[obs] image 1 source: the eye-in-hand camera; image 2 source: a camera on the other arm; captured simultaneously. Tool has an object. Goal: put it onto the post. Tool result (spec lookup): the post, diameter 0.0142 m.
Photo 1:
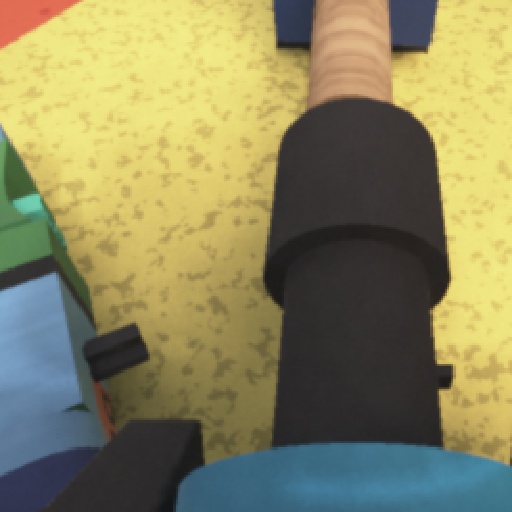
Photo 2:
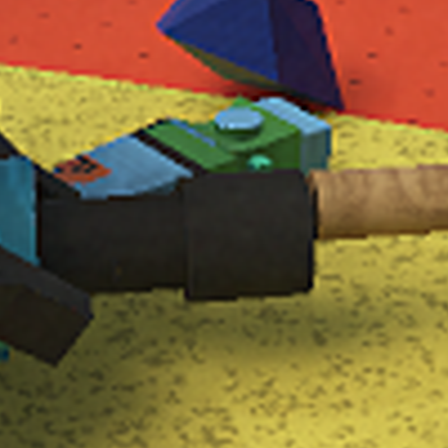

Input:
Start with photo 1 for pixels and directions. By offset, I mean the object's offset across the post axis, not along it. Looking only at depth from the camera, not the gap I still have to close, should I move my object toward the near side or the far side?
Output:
Toward the near side.
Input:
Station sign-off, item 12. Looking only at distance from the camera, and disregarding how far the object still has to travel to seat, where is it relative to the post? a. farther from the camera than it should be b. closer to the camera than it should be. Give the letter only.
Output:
a
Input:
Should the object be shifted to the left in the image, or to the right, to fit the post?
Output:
It should be shifted to the left.
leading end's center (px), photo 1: [357, 161]
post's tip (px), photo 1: [350, 130]
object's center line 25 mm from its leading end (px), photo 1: [357, 288]
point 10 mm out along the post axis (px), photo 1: [349, 175]
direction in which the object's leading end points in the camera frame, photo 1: [0.00, -0.81, 0.59]
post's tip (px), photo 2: [312, 206]
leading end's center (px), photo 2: [303, 231]
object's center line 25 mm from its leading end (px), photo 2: [178, 240]
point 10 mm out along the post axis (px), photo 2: [262, 210]
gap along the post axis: 1.9 mm
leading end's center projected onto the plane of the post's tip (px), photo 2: [313, 230]
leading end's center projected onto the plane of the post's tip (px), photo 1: [357, 153]
